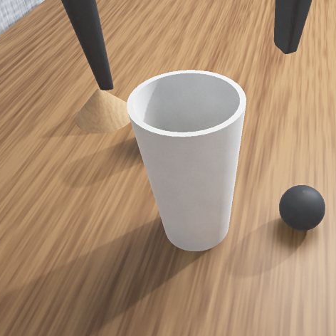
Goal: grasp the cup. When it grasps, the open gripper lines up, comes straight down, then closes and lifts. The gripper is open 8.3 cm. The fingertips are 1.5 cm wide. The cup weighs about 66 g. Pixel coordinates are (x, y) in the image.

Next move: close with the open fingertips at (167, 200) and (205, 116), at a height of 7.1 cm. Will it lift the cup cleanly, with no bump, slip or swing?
Yes.
